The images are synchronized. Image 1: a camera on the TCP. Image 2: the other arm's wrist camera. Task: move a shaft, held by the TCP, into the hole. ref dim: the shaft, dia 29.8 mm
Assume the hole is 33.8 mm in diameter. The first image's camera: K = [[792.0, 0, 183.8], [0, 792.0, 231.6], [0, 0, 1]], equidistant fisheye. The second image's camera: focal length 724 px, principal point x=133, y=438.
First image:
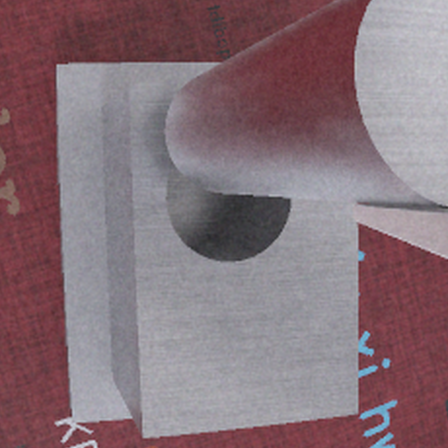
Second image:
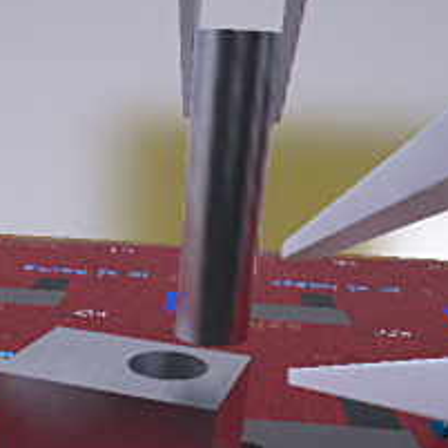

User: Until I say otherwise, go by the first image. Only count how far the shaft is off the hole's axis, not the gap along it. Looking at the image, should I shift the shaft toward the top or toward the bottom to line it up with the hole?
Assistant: Shift it toward the bottom of the image.

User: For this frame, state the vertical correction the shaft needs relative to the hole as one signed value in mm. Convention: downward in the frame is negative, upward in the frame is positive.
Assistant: -16 mm

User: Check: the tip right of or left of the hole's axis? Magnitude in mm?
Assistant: Left, 5 mm

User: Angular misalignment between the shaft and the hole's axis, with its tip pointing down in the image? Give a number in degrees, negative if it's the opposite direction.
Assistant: 0

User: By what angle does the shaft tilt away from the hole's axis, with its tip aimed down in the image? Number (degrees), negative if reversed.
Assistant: 0

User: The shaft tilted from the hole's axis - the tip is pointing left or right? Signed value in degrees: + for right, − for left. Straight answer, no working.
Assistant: 0
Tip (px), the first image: x=225, y=131
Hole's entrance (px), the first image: x=230, y=196
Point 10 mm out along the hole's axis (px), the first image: x=241, y=197
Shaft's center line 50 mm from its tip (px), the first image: x=298, y=115
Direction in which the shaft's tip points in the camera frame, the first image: [-0.21, -0.06, 0.98]
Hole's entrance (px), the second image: x=168, y=365
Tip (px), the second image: x=211, y=334
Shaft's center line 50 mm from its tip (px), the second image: x=222, y=206
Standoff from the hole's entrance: 14 mm
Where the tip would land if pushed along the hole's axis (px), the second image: x=208, y=367
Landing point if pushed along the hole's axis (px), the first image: x=211, y=134
